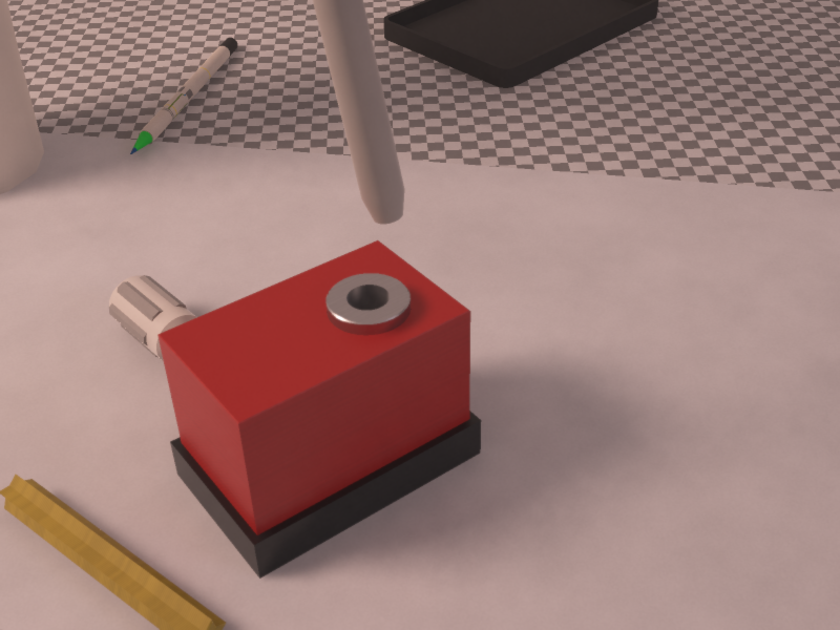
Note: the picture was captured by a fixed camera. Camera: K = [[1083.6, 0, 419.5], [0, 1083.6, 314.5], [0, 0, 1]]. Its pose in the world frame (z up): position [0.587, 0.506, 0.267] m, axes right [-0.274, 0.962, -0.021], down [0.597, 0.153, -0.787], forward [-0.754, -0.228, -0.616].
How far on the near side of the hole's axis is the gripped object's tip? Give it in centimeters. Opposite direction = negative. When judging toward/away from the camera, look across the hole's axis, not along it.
1.1
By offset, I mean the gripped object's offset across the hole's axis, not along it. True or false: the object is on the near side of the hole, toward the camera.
True
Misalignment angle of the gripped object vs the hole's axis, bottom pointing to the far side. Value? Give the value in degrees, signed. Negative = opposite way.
-4
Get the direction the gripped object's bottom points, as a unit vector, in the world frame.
[0.01, 0.17, -0.99]
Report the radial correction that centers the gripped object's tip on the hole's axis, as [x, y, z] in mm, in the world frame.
[-7.8, -10.4, 0.0]
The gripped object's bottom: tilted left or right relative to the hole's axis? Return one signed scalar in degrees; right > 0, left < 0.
9
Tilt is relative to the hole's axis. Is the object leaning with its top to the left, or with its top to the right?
Top to the left
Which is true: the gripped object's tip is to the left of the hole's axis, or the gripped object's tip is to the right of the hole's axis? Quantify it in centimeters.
0.7 cm right
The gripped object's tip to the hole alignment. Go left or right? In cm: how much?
0.7 cm left
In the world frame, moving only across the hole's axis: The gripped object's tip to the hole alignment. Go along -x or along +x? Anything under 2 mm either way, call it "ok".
-x
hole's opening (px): [368, 297]
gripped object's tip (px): [388, 216]
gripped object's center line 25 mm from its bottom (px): [369, 135]
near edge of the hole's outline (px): [368, 310]
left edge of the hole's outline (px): [346, 298]
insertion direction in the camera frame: [0.02, 0.79, 0.62]
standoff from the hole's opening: 3.6 cm
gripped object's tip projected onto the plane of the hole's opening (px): [392, 317]
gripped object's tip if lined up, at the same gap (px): [361, 197]
